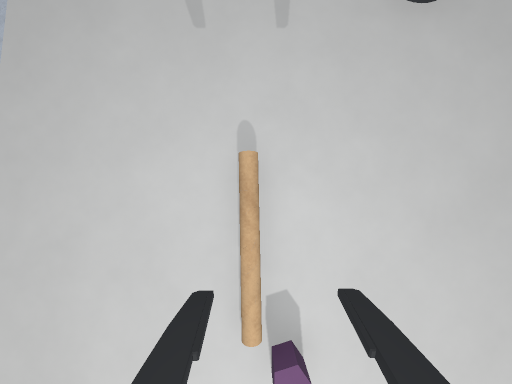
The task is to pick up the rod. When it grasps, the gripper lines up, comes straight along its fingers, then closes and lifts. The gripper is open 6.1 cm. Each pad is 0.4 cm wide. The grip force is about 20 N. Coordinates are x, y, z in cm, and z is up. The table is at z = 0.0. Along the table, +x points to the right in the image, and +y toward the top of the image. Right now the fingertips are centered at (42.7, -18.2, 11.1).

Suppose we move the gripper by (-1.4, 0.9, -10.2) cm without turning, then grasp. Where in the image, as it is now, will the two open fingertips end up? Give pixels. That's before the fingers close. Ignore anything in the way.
(220, 238) and (281, 238)

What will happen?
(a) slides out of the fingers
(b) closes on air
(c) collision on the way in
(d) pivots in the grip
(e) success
e

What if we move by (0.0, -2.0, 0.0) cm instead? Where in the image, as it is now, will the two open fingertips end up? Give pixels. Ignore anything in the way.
(213, 335) and (338, 333)

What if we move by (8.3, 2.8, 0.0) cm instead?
(378, 235) and (498, 233)
